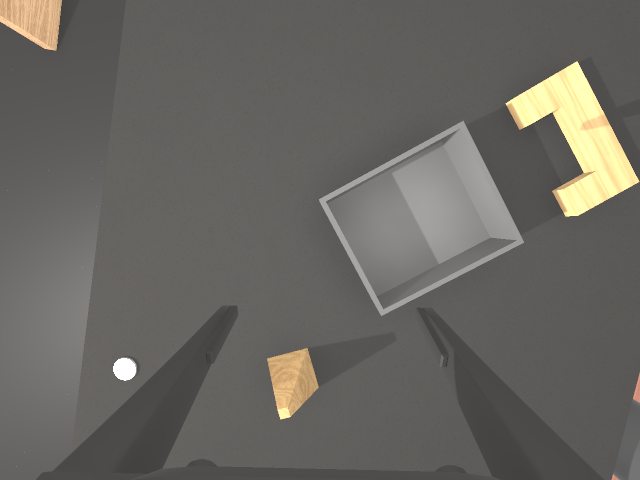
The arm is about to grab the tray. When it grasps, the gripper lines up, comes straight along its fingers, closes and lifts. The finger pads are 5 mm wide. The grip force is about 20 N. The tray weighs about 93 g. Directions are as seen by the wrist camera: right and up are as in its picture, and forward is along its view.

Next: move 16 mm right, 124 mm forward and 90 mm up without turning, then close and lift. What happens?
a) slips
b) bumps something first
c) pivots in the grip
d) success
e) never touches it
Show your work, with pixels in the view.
Open fingertips: [300, 163] and [384, 163]
Their height above the table: 26 mm
Way in: a finger hits the tray at [389, 166].
Answer: b
